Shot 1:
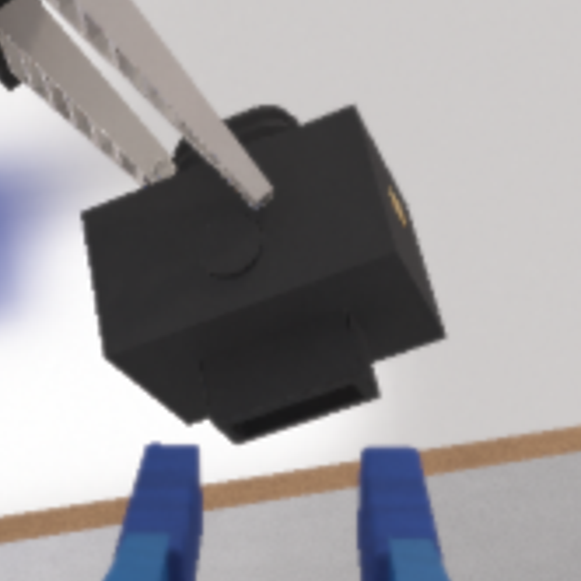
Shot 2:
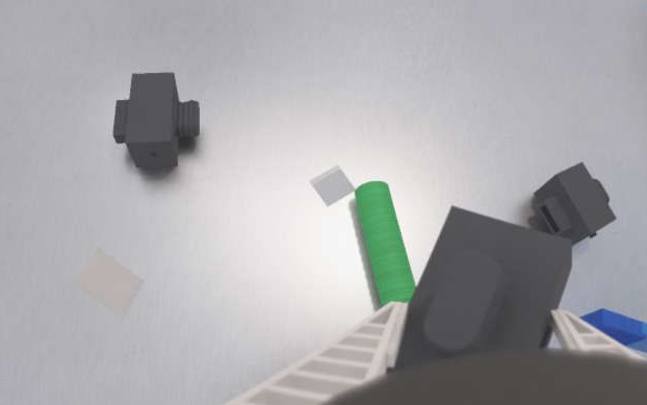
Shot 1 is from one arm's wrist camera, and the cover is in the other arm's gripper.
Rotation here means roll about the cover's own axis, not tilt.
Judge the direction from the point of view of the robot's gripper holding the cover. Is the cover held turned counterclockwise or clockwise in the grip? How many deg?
Clockwise, 19.1°

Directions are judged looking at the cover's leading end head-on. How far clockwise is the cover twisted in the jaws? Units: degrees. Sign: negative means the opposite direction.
-19.1

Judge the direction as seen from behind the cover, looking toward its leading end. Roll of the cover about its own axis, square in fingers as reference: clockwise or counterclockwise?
Clockwise

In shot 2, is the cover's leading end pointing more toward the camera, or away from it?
Away
